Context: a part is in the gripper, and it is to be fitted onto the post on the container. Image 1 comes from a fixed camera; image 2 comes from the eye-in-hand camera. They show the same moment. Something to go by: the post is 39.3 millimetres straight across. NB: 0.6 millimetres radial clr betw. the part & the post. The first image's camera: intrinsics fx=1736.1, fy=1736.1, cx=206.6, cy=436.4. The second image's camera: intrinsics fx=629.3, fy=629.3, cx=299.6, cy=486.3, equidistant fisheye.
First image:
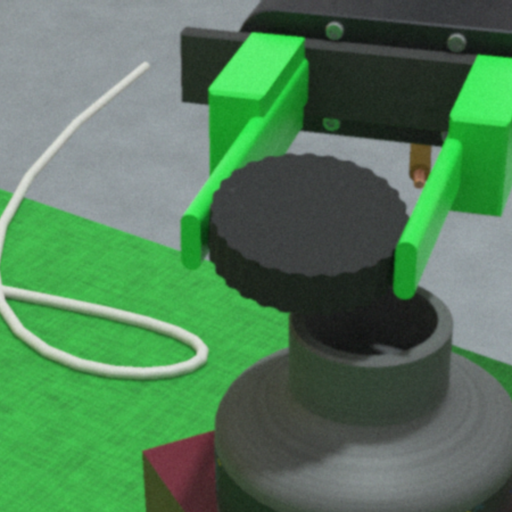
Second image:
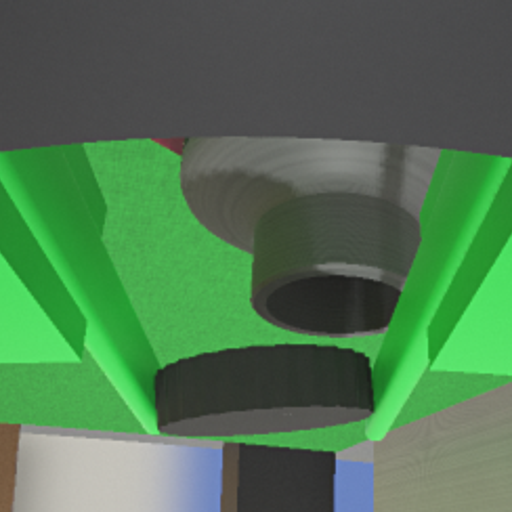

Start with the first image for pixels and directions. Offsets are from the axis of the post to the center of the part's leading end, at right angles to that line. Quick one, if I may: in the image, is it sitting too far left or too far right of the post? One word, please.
left

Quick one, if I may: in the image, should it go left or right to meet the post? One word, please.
right

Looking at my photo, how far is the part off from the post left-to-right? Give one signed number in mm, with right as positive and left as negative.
-15.7 mm

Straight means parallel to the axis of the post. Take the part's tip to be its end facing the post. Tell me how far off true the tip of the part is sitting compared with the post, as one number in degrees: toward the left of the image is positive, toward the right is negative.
5°

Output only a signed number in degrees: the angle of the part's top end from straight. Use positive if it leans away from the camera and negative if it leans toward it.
-8

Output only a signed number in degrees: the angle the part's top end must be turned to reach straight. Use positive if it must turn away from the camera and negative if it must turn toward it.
8

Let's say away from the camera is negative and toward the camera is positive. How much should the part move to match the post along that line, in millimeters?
+4.1 mm

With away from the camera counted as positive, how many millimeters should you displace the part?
-4.1 mm
